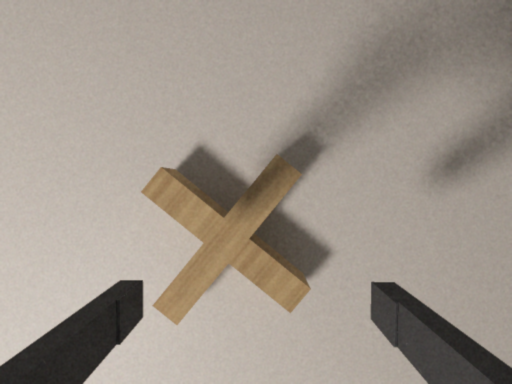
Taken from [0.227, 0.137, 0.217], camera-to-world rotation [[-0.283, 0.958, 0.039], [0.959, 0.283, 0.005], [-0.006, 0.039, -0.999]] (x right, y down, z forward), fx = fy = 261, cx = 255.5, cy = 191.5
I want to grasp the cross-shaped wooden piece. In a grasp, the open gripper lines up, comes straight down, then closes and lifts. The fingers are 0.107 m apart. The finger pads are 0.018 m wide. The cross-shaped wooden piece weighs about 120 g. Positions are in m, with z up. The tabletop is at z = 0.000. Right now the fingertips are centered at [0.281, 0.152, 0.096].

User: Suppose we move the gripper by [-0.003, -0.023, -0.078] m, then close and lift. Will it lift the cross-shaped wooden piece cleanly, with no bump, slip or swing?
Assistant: Yes
